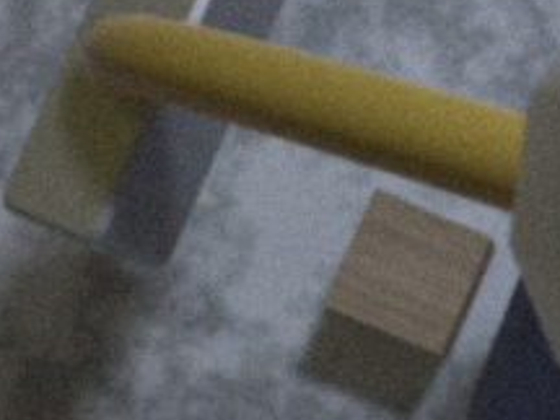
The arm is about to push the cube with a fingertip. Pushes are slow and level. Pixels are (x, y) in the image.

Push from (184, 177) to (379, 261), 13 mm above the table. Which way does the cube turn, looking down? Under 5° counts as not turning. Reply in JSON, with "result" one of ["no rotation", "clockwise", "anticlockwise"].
{"result": "no rotation"}
